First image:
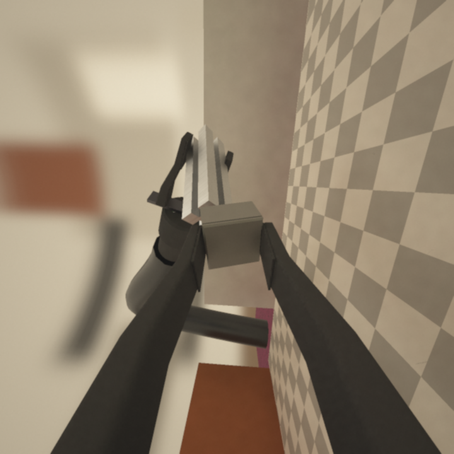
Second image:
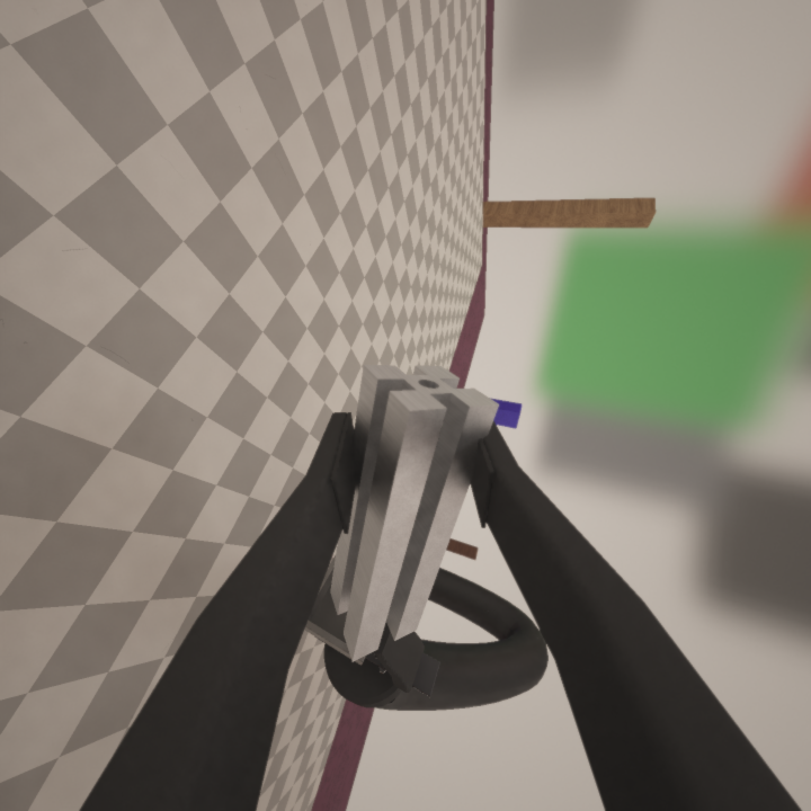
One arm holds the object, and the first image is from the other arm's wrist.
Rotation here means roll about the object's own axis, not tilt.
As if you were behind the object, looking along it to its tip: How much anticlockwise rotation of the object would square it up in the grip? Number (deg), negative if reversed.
-28

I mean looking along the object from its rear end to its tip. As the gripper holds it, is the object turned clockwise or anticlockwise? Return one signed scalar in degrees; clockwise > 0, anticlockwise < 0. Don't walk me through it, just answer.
-28

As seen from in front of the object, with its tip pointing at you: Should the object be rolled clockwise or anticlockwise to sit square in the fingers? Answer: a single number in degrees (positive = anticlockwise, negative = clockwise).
28

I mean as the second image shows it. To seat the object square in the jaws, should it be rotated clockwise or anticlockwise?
clockwise
